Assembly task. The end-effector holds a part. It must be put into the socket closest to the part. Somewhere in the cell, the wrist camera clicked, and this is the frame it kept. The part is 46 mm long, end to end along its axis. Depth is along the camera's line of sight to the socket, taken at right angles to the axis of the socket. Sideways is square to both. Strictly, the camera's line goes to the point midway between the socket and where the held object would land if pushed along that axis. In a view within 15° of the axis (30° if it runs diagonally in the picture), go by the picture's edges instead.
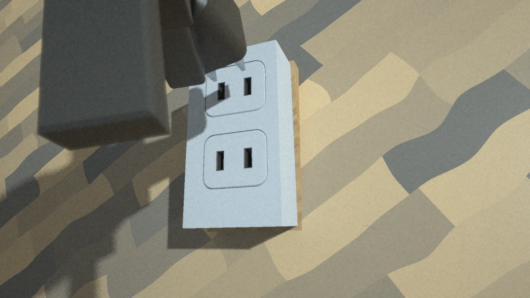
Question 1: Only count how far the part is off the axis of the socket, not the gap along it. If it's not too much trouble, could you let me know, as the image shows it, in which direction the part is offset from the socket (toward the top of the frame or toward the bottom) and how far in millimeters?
Toward the top of the frame, 4.2 mm
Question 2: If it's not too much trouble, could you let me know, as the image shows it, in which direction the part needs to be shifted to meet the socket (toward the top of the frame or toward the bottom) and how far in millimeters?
Toward the bottom of the frame, 4.2 mm
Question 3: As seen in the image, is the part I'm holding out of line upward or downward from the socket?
upward
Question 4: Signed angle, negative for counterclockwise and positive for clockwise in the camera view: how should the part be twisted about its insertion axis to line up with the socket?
10°
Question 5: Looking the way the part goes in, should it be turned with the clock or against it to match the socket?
With it
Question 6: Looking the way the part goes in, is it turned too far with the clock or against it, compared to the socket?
Against it
